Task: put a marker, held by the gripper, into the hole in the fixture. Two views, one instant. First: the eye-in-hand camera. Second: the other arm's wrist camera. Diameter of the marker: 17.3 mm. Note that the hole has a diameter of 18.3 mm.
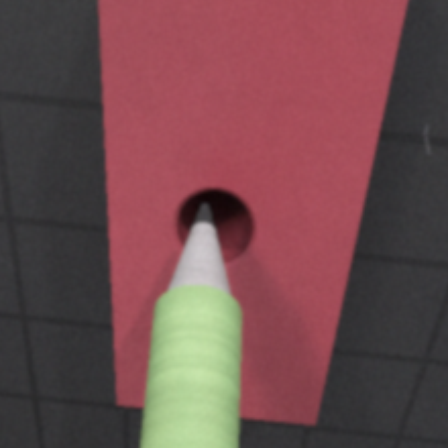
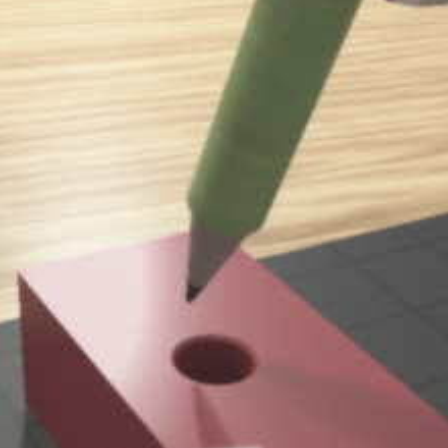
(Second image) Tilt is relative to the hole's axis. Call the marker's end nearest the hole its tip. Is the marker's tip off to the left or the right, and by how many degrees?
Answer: The left, 13°
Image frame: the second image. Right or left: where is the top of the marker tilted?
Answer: right
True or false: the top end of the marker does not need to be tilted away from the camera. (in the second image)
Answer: False
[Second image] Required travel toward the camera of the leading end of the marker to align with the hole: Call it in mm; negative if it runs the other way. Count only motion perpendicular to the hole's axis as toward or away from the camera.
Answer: 7.3
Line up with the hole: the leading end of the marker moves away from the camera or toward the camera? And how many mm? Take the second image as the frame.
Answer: toward, 7.3 mm
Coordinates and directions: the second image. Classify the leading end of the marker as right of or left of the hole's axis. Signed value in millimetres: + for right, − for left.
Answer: -6.8
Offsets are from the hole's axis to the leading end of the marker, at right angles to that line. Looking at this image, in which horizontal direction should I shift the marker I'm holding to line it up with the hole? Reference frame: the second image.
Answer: To the right.
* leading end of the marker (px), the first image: x=205, y=206
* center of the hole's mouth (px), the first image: x=214, y=230
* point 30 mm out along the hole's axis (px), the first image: x=202, y=293
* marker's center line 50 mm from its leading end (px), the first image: x=192, y=402
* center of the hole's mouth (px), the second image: x=215, y=359
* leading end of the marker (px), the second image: x=189, y=300
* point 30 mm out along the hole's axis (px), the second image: x=223, y=243
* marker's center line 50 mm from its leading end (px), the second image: x=256, y=130
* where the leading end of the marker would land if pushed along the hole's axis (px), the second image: x=187, y=339
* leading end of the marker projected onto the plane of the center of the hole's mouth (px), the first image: x=209, y=187
